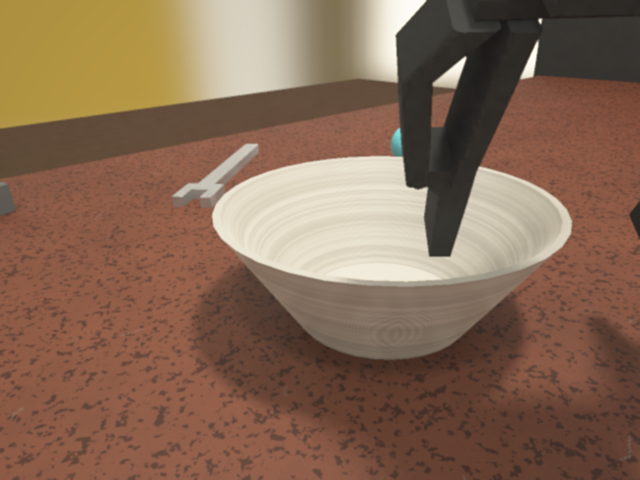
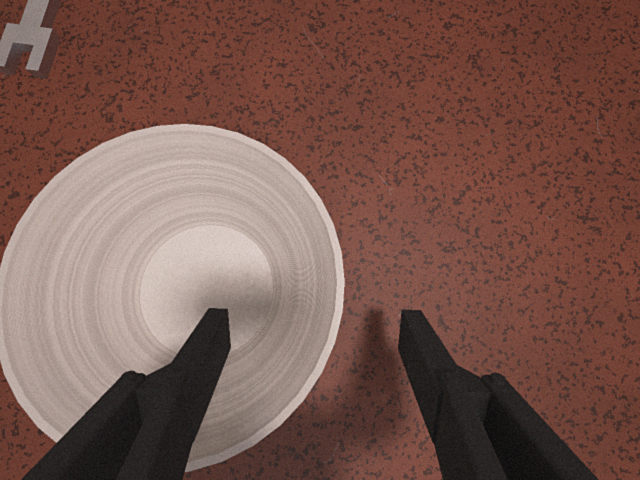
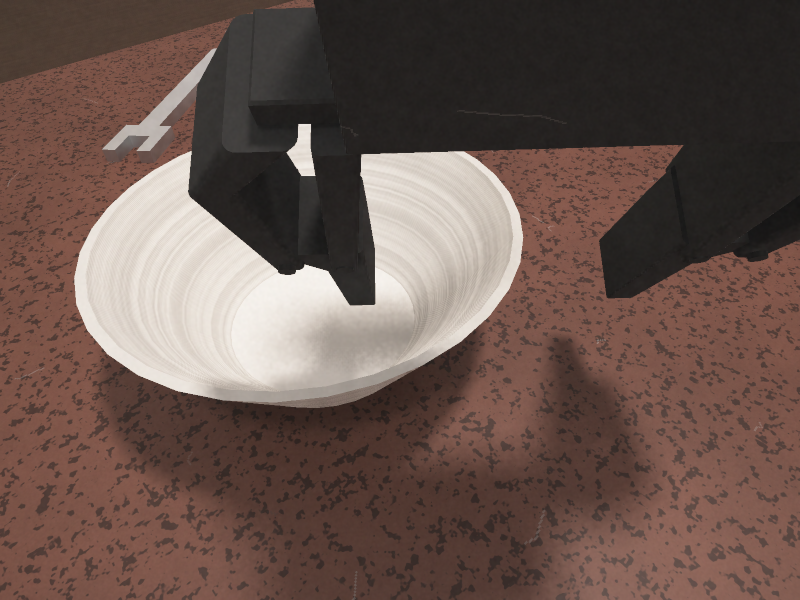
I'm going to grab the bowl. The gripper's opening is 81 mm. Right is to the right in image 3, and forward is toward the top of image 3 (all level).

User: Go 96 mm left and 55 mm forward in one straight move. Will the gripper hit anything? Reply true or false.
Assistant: true
